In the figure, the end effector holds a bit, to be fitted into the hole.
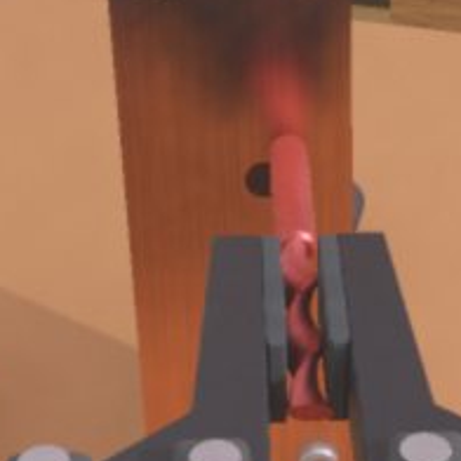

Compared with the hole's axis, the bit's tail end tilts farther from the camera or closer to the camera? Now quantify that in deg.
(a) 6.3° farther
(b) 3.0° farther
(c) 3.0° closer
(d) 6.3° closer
b
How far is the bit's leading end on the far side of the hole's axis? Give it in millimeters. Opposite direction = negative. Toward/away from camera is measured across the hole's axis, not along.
-4.3
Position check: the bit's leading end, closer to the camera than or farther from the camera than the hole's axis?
Closer
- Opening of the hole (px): [264, 179]
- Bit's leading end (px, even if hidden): [288, 149]
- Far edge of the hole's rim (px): [266, 197]
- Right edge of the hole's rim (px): [283, 178]
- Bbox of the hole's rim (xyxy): [244, 162, 283, 197]
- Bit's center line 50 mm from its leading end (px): [307, 383]
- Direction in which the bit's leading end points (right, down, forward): [-0.06, -0.53, 0.85]
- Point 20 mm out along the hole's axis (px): [270, 254]
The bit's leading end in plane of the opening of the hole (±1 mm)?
Yes
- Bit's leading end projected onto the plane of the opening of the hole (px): [288, 148]
